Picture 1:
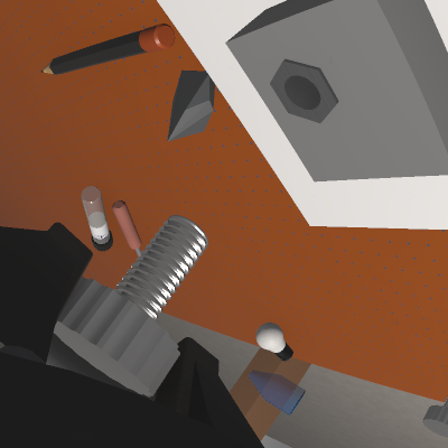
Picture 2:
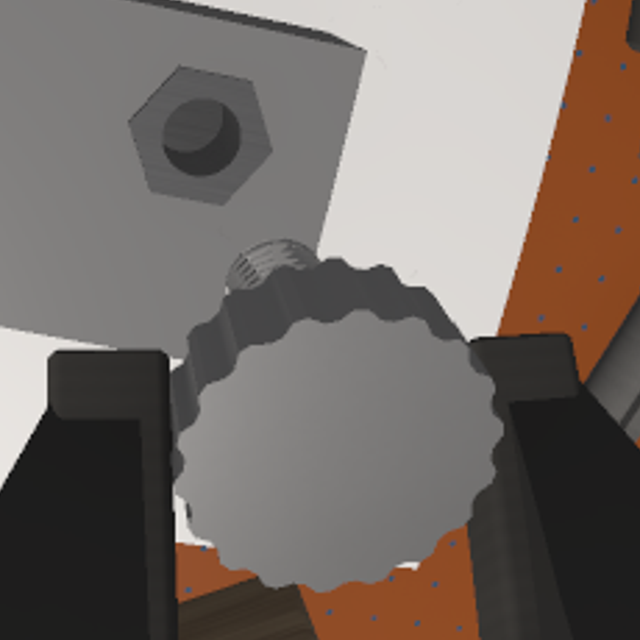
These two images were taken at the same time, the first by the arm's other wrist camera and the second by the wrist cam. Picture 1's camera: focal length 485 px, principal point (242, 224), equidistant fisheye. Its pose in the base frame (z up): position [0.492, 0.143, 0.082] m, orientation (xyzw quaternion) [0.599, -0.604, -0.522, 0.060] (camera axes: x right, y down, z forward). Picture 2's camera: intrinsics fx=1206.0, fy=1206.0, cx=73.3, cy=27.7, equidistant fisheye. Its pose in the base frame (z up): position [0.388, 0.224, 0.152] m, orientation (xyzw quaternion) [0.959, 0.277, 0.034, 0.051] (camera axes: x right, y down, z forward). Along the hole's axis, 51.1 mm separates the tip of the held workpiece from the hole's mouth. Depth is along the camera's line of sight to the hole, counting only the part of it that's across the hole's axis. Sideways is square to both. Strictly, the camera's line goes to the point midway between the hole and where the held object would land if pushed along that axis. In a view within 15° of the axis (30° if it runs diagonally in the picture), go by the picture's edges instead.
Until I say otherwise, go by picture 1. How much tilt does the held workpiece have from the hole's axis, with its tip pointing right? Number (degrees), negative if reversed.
-3

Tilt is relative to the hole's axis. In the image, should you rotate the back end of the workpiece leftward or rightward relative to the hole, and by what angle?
Leftward, 3°

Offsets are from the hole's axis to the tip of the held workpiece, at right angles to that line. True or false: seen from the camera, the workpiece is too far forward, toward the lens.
True

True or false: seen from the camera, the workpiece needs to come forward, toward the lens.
False

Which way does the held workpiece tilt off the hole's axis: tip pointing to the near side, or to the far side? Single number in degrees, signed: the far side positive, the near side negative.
5

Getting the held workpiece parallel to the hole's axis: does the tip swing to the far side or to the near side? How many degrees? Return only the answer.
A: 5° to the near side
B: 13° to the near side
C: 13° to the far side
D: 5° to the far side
A

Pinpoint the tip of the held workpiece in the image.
(188, 231)

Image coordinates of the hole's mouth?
(302, 92)

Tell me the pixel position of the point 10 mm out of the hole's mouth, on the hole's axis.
(282, 114)

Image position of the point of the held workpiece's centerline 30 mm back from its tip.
(100, 352)

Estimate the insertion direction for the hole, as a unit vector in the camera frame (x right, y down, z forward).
[0.55, -0.70, 0.45]

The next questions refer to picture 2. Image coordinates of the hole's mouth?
(201, 137)

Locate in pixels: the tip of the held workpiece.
(275, 284)

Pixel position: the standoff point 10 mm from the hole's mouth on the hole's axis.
(213, 154)

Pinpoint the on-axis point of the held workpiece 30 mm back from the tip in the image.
(339, 451)

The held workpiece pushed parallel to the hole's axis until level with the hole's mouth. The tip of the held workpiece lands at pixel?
(200, 162)

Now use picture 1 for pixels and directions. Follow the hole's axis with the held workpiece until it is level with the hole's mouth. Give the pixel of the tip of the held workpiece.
(310, 88)
